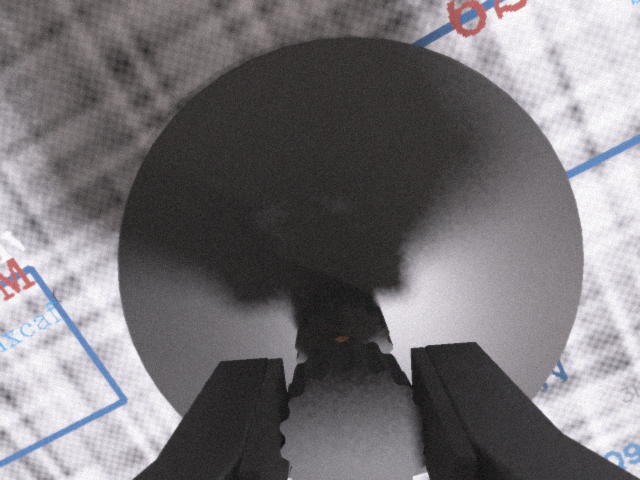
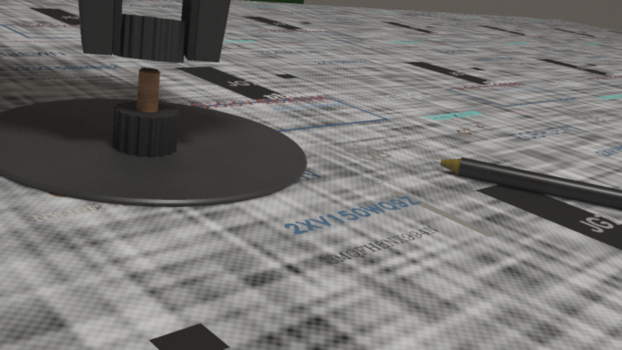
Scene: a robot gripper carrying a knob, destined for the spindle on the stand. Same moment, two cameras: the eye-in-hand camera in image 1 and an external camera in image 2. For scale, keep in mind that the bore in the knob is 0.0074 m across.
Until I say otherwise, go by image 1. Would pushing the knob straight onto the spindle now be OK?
Not yet. Swing the knob's tail end 8.5° to the far side, pivoting on its leading end. Then guide it straight on.
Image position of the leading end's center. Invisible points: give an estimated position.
(348, 396)
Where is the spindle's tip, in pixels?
(347, 385)
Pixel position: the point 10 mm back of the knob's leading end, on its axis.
(352, 425)
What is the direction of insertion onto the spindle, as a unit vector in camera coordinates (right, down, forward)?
[0.02, -0.21, 0.98]
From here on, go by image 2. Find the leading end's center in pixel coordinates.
(150, 59)
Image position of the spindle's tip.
(149, 69)
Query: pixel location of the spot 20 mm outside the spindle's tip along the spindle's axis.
(153, 10)
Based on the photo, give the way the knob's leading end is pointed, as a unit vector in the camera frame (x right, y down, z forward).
[-0.11, 0.98, 0.19]
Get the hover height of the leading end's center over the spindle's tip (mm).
3.5
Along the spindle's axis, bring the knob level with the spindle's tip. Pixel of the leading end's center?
(149, 69)
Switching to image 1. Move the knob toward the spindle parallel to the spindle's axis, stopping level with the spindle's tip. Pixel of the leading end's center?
(347, 385)
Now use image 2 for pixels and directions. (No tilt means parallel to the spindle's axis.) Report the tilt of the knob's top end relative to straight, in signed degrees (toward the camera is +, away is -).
-8.6°
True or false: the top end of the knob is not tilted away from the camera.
False
